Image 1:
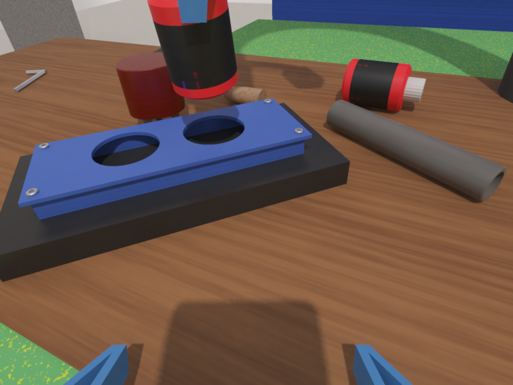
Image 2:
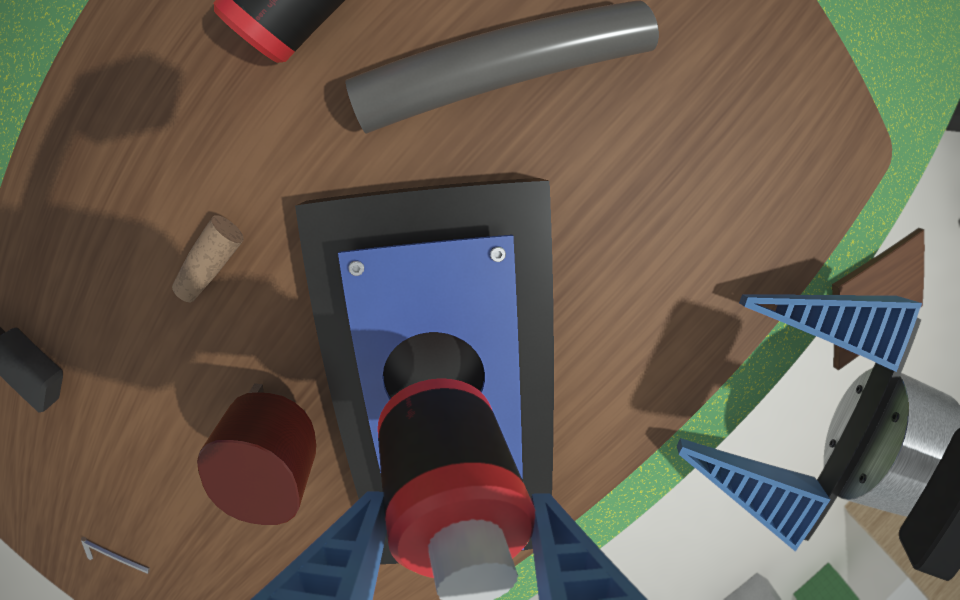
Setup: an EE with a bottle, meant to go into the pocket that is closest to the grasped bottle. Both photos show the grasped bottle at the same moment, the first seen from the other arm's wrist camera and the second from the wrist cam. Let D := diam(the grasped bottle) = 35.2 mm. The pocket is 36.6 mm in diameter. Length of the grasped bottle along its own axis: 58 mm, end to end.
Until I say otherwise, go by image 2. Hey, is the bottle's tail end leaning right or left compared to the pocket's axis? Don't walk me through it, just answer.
right
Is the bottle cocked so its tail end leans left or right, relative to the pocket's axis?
right
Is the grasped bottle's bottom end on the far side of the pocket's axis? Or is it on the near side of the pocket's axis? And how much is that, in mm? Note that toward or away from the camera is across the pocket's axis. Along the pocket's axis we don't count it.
0.6 mm to the far side
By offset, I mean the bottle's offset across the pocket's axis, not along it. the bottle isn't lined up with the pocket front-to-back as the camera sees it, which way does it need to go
forward, toward the camera
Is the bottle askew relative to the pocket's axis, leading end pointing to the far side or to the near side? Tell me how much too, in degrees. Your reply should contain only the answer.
5° to the near side
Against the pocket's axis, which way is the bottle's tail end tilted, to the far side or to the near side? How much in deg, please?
5° to the far side
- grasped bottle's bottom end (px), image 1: [206, 84]
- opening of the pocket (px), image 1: [213, 128]
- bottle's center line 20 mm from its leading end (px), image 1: [198, 47]
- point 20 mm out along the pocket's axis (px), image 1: [209, 96]
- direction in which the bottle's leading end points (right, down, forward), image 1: [0.09, 0.68, 0.73]
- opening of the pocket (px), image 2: [433, 379]
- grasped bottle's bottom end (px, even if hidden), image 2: [435, 423]
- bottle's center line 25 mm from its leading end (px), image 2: [449, 481]
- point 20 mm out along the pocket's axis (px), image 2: [435, 409]
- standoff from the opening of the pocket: 27.0 mm
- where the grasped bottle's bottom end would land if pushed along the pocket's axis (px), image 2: [433, 380]
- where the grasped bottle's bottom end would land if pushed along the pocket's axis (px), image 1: [212, 129]
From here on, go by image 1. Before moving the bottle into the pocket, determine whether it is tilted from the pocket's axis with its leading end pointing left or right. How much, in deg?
4° right
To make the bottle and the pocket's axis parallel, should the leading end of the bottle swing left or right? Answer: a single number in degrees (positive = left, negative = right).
+4
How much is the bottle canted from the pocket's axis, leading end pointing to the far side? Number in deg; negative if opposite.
+8
